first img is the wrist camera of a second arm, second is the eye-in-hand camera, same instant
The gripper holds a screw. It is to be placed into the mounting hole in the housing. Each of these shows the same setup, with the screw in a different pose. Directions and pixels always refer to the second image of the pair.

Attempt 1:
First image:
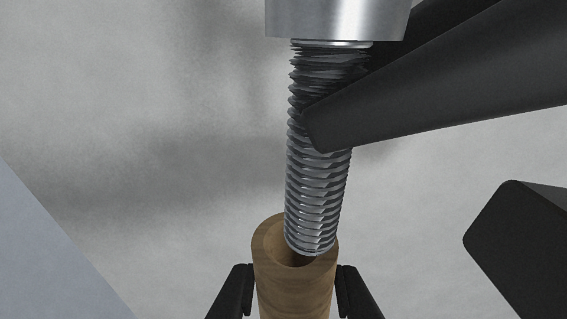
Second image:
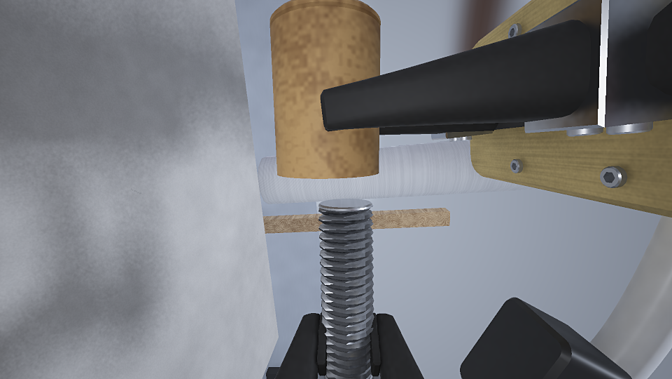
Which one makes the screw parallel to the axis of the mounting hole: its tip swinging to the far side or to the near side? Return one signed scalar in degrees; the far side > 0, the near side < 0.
-2

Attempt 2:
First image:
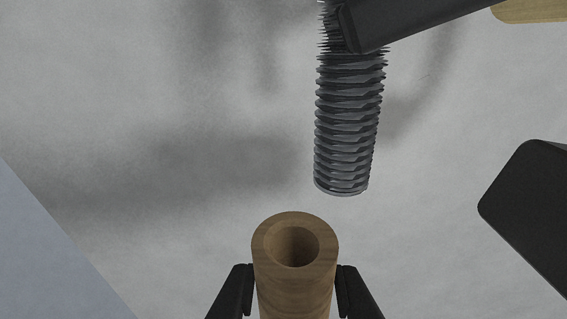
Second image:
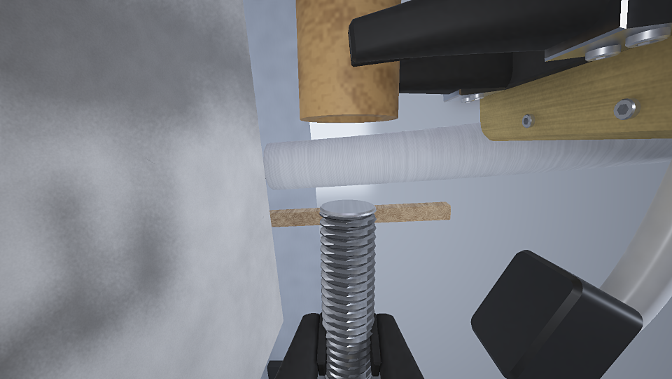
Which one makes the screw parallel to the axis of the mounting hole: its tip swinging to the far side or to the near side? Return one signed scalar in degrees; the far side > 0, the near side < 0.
1
